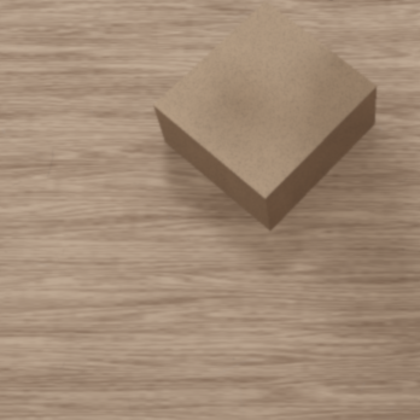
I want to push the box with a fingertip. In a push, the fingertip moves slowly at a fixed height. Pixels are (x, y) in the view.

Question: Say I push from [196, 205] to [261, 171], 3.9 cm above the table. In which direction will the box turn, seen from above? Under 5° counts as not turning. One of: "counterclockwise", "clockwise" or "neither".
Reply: counterclockwise
